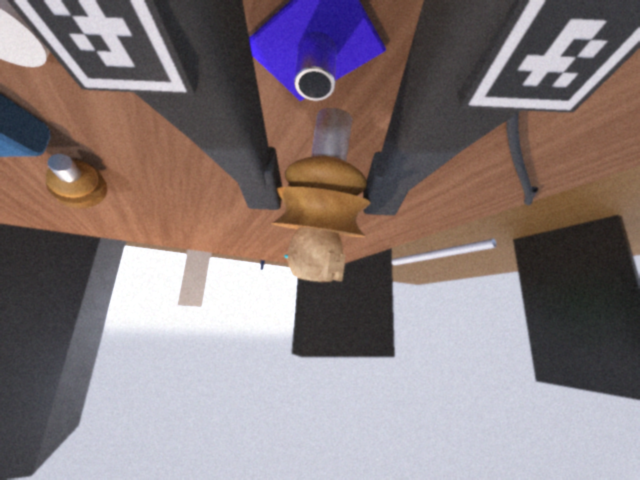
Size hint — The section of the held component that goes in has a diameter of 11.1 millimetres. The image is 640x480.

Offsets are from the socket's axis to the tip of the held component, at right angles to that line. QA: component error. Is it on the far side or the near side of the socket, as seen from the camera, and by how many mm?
Near side, 3.6 mm
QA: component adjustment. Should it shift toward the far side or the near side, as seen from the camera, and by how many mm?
Far side, 3.6 mm
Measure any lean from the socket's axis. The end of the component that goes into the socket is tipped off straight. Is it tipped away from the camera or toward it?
toward
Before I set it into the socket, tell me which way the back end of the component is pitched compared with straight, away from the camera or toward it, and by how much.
Away from the camera by 16°
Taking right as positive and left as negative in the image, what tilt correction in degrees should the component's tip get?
-5°
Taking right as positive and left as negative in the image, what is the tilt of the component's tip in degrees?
5°
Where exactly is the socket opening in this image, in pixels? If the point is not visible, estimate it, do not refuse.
(314, 85)
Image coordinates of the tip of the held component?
(334, 116)
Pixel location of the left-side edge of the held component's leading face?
(317, 113)
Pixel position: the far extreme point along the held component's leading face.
(334, 123)
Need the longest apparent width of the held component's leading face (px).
34 px
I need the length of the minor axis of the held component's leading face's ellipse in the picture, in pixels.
16 px
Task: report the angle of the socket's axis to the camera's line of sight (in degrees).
44°
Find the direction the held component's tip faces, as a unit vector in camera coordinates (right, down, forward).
[0.14, -0.99, 0.01]
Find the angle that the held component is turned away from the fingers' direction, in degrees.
113°
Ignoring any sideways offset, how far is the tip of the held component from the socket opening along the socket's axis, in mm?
15.3 mm
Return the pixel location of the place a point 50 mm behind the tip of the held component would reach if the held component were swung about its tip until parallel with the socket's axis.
(328, 276)
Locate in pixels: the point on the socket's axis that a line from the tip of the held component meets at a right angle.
(312, 123)
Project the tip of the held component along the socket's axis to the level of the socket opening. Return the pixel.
(336, 77)
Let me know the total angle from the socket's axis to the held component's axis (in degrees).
17°
